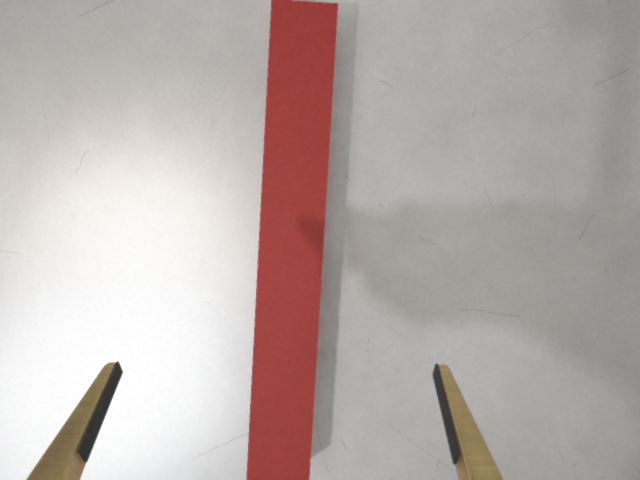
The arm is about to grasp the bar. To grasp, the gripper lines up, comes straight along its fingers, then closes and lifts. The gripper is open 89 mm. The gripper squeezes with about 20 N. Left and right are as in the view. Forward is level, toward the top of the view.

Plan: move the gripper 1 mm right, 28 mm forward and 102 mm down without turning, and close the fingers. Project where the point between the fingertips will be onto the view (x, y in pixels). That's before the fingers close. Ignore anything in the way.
(295, 245)

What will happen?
It's held firmly, and lifts cleanly.

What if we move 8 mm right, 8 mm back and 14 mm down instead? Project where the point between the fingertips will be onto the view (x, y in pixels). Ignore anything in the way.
(307, 378)

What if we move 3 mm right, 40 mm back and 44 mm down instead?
(296, 430)

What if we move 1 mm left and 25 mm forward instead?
(272, 280)

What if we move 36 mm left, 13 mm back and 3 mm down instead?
(155, 408)

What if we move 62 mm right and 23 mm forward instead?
(494, 286)

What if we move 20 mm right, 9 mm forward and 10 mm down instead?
(344, 325)

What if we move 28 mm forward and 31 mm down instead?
(285, 259)

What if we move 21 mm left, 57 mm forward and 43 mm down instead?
(231, 180)
